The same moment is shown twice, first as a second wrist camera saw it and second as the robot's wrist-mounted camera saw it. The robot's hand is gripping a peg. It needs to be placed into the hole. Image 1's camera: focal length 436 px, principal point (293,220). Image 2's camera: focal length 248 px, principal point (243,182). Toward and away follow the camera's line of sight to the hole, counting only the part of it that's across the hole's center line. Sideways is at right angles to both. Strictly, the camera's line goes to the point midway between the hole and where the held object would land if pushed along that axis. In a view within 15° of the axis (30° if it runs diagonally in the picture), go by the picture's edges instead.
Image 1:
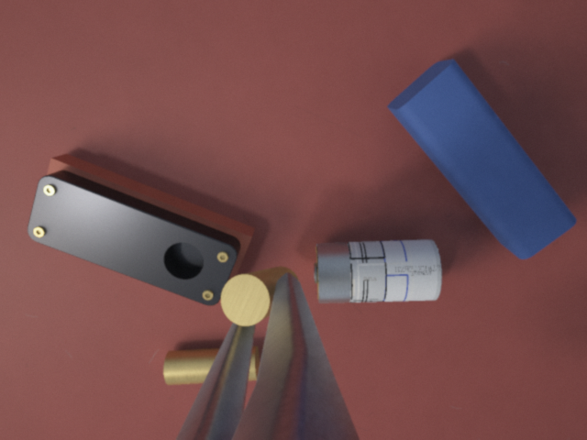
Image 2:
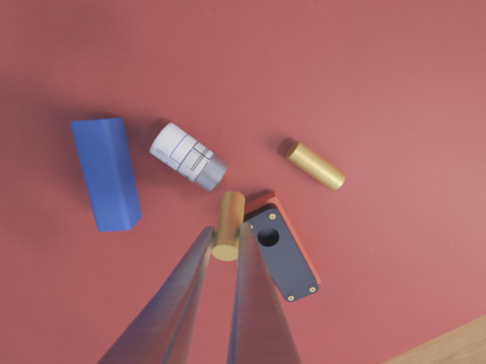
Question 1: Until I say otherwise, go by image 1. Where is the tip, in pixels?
(280,285)
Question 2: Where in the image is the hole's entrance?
(183,261)
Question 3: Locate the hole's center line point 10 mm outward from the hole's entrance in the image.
(176,271)
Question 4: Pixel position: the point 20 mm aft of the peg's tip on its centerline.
(266,291)
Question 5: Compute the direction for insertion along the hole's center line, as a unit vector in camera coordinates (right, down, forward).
[0.02, -0.30, 0.95]
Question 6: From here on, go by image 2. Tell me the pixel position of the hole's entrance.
(268,237)
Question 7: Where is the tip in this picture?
(233,199)
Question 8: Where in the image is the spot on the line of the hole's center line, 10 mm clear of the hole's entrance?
(269,244)
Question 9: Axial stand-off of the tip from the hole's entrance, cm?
0.44 cm
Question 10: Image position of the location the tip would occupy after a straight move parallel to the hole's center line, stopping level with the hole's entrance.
(233,196)
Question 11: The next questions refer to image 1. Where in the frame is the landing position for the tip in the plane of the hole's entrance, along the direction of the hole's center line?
(281,281)
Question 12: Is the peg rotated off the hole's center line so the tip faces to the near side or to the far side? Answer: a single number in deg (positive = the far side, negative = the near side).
14
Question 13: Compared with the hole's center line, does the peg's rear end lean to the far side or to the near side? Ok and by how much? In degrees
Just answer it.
14° to the near side
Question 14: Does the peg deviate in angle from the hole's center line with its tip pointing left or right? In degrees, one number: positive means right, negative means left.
18
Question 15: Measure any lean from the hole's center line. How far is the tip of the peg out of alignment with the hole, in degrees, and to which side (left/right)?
18 degrees, right
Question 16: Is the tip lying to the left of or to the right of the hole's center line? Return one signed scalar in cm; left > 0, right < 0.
-4.03
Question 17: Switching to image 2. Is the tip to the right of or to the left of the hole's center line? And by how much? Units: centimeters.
2.42 cm left
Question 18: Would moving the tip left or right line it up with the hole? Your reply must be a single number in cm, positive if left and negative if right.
-2.42
